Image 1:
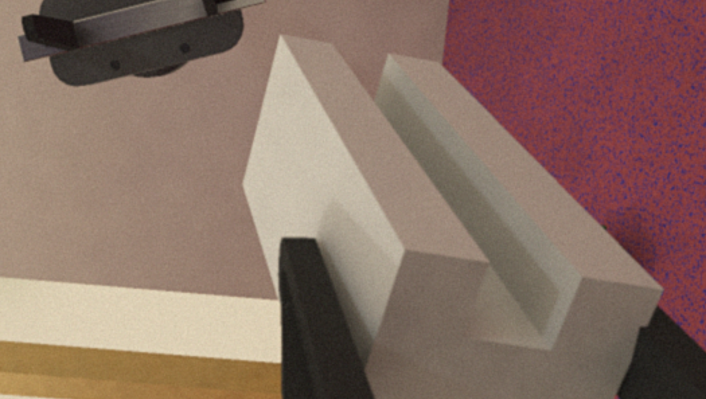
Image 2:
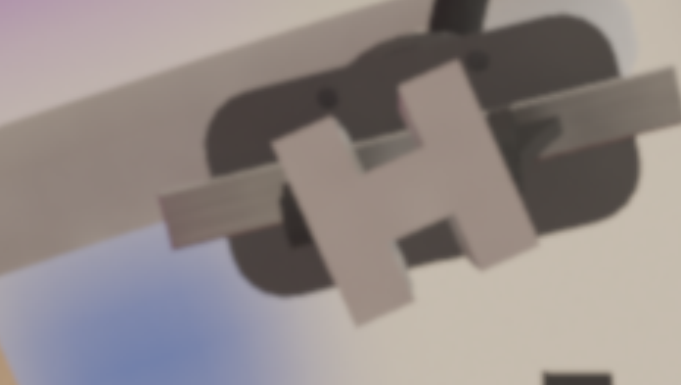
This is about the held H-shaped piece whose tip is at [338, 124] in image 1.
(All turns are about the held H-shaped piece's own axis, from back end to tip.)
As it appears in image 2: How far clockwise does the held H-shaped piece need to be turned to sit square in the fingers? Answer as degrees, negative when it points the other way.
+10

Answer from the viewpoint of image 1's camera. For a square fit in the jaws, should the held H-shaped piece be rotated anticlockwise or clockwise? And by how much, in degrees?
Anticlockwise, 10 deg

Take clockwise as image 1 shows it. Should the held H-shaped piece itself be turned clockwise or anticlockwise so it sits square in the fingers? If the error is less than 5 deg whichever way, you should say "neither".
Anticlockwise

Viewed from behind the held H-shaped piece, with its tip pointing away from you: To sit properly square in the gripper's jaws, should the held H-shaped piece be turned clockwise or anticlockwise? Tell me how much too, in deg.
Anticlockwise, 10 deg
